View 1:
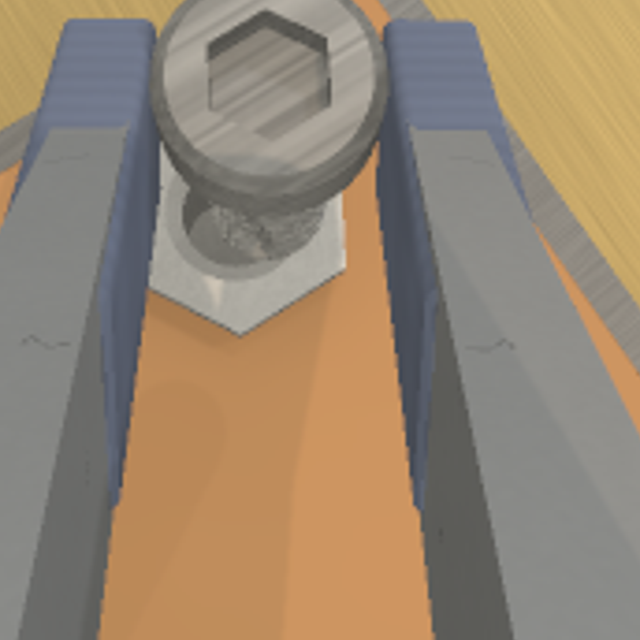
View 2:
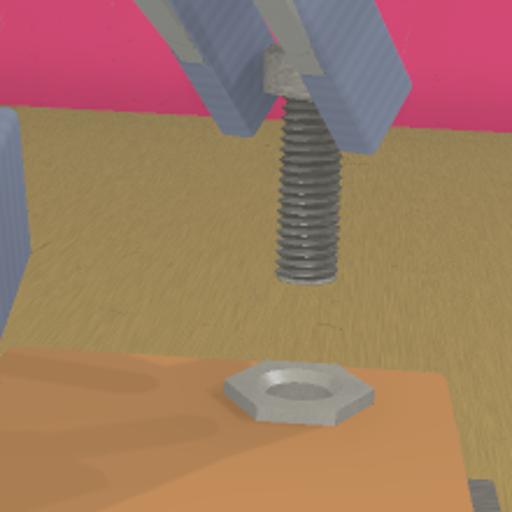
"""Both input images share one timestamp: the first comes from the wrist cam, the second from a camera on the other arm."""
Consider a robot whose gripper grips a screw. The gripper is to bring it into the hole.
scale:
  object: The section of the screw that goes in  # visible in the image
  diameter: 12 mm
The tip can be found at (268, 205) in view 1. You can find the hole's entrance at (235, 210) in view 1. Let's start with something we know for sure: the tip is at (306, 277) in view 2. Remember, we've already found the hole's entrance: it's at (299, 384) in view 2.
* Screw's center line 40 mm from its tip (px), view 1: (268, 86)
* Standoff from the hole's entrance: 23.0 mm
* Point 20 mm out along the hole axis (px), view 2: (304, 285)
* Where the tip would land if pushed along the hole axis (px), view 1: (263, 246)
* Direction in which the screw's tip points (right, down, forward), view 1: [0.01, 0.29, 0.96]
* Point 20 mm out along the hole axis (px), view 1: (236, 171)
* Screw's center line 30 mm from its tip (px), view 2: (313, 117)
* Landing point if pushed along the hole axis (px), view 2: (300, 394)
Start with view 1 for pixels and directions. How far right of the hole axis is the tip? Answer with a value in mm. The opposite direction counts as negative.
3.2
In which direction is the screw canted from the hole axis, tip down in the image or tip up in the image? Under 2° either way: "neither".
neither
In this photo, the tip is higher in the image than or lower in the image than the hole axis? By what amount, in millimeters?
Lower, 4.3 mm
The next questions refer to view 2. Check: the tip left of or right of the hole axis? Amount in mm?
Right, 0.3 mm
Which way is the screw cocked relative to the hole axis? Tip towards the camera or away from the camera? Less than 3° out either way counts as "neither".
neither
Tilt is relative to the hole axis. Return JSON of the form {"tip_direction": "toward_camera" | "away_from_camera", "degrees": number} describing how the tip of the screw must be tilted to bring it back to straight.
{"tip_direction": "away_from_camera", "degrees": 2}
